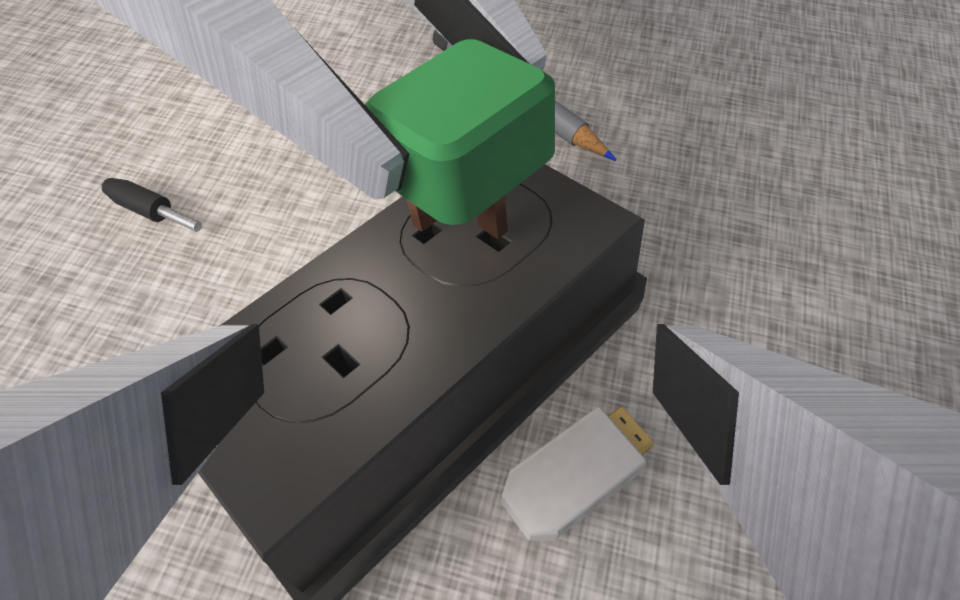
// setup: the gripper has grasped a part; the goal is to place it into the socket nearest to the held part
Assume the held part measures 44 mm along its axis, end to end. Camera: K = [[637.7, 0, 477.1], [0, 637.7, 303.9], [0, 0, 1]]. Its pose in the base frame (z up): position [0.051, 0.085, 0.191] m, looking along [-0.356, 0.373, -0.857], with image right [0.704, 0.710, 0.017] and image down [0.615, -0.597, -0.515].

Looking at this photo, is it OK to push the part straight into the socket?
Yes. It's lined up and straight, so guide it straight in.

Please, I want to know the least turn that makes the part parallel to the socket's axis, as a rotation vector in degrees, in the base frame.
[0, 0, 0]

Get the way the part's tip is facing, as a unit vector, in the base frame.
[0.16, 0.00, -0.99]

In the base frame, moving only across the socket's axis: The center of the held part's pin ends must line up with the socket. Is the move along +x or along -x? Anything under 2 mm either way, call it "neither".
neither

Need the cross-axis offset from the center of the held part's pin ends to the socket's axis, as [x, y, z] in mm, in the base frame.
[0.0, -0.1, 0.0]

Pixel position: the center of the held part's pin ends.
(475, 218)

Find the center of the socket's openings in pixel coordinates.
(475, 226)

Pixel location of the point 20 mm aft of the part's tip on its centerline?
(467, 165)

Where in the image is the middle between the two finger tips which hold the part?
(466, 130)

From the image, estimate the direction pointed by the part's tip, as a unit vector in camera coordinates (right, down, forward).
[0.10, 0.61, 0.79]

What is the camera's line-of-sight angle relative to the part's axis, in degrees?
46

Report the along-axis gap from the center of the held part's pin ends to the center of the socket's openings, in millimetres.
3.6

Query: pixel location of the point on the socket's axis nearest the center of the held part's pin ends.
(474, 218)

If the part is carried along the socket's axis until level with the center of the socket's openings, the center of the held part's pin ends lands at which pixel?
(476, 226)
